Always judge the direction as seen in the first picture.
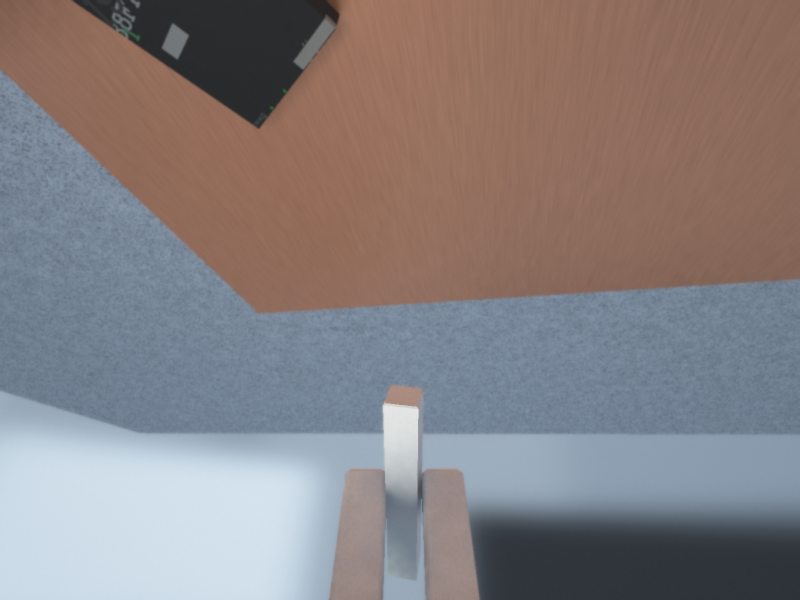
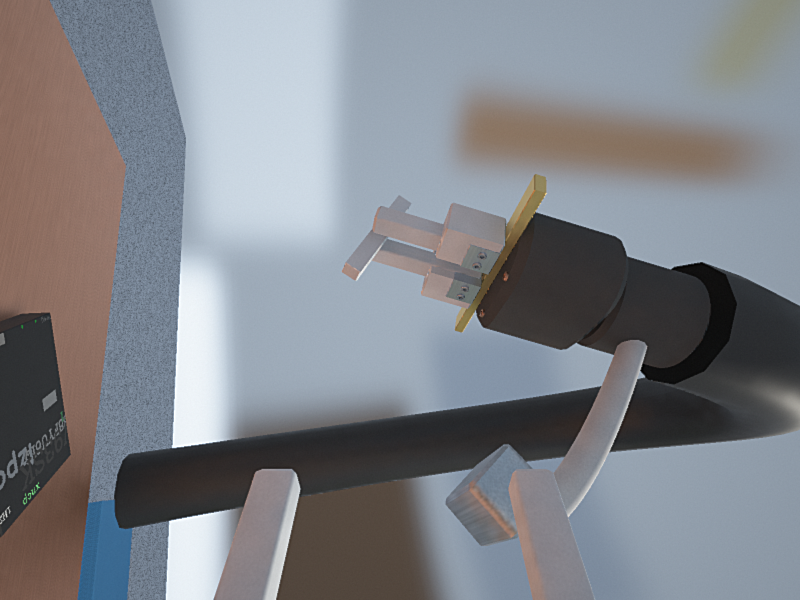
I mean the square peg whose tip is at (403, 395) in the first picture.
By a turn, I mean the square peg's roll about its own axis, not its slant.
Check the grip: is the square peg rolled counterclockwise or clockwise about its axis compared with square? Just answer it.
Clockwise
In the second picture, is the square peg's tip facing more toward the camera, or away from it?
Toward
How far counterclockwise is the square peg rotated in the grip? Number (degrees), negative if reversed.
-11
